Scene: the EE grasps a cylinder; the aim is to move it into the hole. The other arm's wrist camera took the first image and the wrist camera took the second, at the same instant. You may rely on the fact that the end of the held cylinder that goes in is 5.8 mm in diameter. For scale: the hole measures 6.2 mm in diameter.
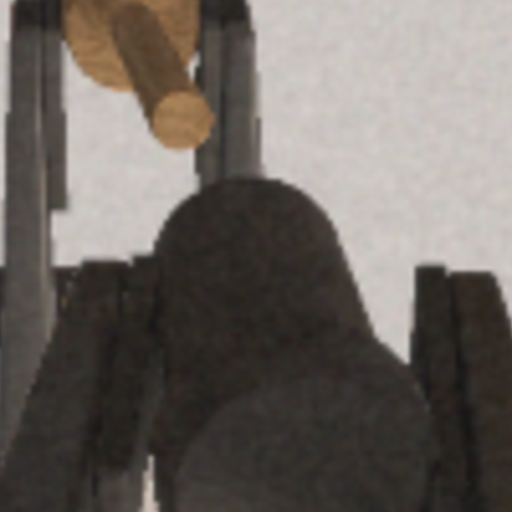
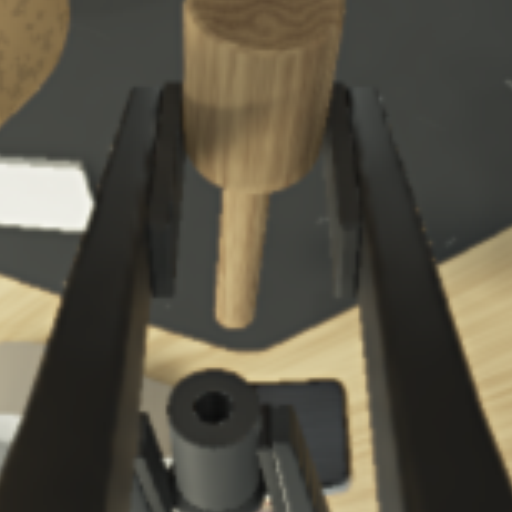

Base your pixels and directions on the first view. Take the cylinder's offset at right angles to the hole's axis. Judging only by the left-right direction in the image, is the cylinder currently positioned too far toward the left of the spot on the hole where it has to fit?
Yes
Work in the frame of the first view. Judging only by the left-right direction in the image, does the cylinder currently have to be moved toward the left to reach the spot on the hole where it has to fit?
No
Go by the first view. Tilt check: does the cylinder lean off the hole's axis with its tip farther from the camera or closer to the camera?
Closer
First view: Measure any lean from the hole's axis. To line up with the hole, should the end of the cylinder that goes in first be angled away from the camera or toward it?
away
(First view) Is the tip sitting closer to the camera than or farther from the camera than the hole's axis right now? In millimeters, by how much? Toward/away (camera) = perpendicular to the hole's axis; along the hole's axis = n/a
Closer, 4.6 mm
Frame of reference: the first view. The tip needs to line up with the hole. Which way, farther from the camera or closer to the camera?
Farther
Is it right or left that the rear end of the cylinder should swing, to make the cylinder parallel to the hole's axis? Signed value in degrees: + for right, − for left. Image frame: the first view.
4
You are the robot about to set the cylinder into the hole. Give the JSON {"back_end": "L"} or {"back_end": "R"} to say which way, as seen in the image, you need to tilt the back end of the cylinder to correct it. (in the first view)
{"back_end": "R"}
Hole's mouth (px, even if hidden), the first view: (246, 263)
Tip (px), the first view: (180, 121)
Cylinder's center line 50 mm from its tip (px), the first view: (129, 16)
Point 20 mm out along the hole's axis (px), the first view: (223, 171)
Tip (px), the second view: (234, 312)
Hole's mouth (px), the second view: (213, 406)
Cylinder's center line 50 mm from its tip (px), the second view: (255, 106)
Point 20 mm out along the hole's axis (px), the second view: (209, 344)
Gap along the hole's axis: 22.7 mm
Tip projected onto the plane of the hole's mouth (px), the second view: (236, 385)
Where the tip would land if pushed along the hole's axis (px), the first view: (199, 219)
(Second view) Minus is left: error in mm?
3.8 mm
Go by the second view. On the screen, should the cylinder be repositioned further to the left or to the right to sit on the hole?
It should be repositioned further to the left.
